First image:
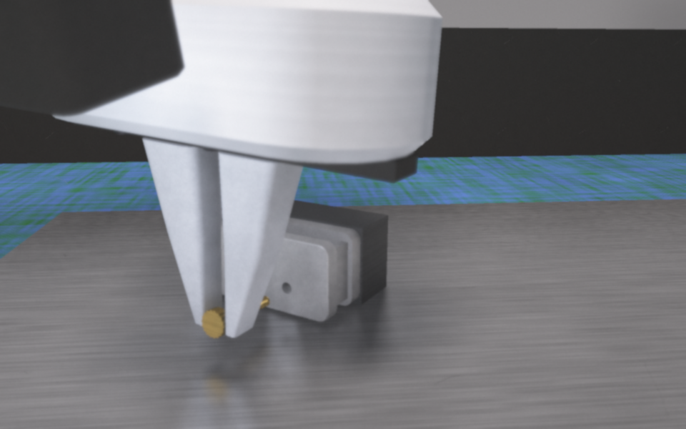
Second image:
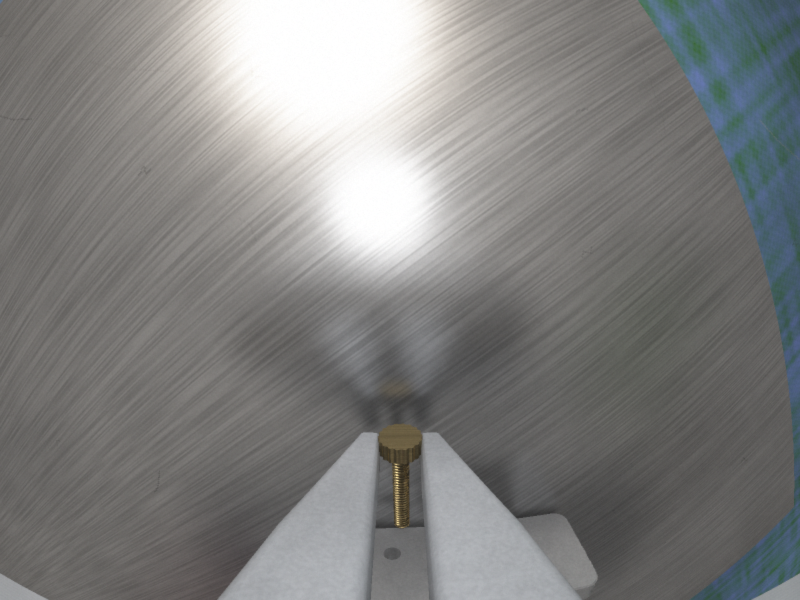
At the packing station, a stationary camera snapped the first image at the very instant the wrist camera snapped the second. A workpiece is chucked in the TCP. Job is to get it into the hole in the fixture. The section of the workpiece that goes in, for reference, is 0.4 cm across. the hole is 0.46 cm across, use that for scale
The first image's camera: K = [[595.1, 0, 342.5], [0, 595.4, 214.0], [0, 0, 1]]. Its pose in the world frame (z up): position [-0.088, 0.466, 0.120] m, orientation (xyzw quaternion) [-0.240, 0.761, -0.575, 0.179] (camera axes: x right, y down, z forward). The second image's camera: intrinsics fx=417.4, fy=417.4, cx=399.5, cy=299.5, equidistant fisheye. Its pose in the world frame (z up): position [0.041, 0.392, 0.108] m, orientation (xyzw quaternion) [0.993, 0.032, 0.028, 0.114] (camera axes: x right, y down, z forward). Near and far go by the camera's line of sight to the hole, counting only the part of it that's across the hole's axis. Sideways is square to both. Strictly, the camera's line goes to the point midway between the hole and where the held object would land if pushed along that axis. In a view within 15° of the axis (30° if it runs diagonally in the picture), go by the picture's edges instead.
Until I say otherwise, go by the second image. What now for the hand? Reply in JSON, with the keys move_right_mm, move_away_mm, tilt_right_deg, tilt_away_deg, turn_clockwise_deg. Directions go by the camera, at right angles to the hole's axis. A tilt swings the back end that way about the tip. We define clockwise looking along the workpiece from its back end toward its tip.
{"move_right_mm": -2.6, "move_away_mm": -2.3, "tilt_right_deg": 1, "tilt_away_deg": 6, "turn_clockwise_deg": 0}
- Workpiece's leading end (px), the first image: (265, 300)
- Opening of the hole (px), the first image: (286, 288)
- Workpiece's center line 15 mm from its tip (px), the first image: (239, 312)
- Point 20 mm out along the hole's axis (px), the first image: (253, 307)
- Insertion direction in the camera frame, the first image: [0.51, -0.23, 0.83]
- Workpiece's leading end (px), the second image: (401, 523)
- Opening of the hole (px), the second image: (392, 553)
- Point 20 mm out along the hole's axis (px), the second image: (391, 499)
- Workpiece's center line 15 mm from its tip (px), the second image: (401, 482)
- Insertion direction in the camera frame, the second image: [0.00, 0.97, 0.23]
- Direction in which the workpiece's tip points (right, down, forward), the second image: [0.02, 0.95, 0.32]
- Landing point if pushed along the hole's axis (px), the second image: (401, 547)
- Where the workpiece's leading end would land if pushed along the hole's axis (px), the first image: (281, 292)
